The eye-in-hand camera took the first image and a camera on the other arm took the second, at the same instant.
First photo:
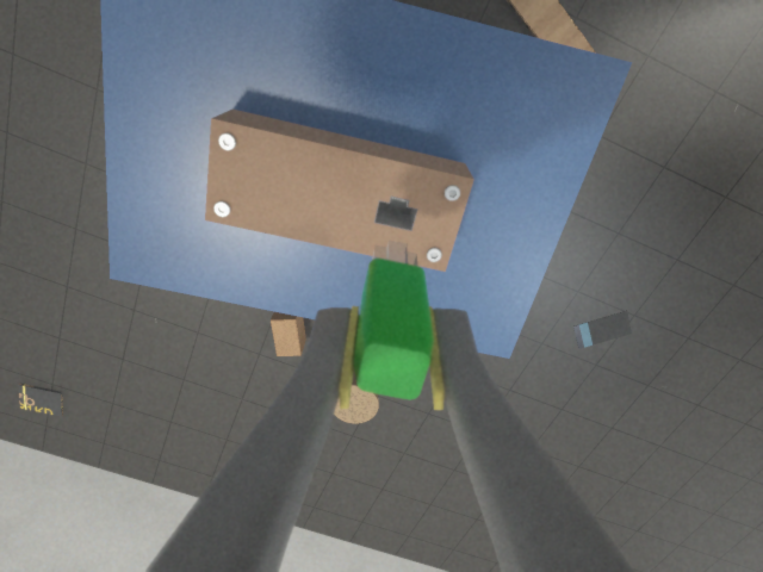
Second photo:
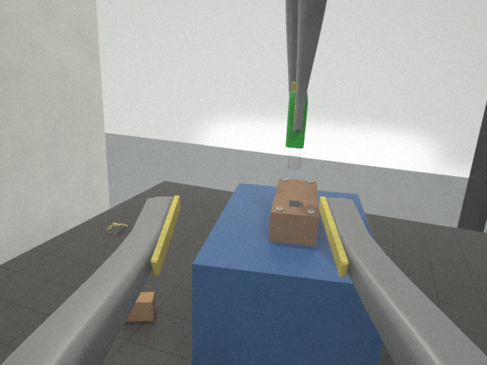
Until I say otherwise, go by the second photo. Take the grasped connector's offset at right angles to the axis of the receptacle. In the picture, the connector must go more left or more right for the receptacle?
More right
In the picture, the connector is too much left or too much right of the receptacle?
Too much left
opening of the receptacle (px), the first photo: (395, 215)
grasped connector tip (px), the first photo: (393, 259)
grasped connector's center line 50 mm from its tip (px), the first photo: (393, 368)
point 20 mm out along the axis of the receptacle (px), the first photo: (396, 238)
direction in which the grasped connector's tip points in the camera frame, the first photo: [0.02, -0.45, 0.89]
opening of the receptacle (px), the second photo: (294, 203)
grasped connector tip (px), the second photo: (292, 167)
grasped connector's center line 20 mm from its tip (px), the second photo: (295, 139)
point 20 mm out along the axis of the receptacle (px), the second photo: (296, 177)
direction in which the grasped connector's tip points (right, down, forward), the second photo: [-0.04, 0.95, 0.30]
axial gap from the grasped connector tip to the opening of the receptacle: 27 mm
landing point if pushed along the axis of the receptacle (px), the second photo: (289, 203)
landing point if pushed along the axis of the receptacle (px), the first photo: (393, 225)
